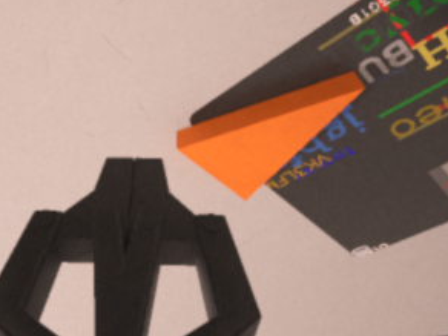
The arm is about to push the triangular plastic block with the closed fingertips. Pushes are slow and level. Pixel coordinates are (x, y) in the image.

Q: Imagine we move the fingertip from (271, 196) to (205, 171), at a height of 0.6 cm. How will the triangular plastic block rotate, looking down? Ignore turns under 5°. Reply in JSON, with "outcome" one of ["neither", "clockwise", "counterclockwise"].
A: {"outcome": "clockwise"}
